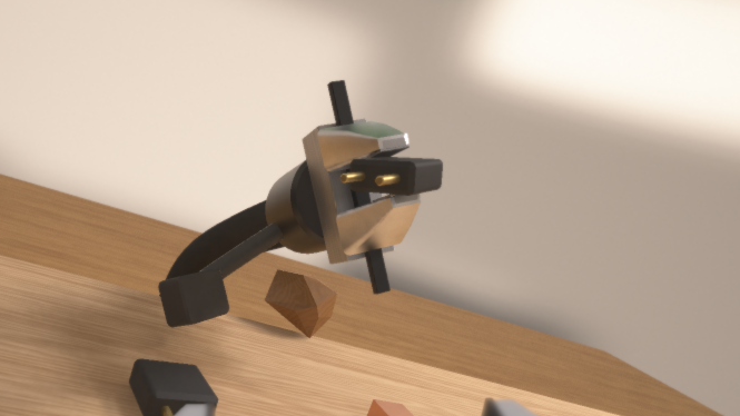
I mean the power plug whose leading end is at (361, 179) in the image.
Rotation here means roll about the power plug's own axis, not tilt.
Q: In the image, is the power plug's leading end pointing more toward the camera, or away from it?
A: Toward
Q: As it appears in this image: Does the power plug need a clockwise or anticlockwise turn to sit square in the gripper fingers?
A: Anticlockwise
